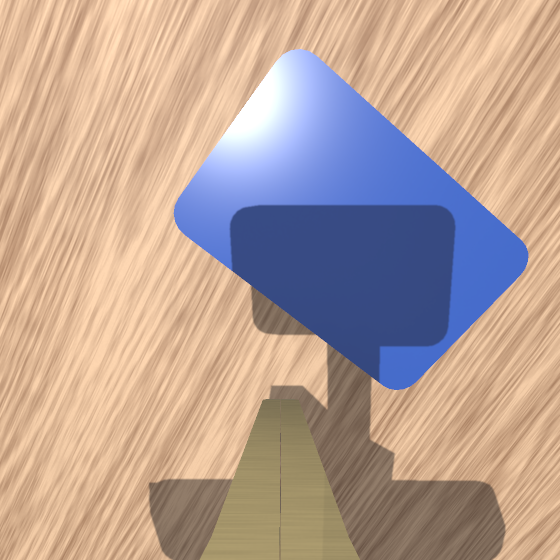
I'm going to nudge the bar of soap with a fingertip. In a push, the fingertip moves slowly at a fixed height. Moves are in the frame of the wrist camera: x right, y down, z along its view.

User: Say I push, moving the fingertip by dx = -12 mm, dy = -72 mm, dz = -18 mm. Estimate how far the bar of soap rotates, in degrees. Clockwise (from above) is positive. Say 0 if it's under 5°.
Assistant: 28
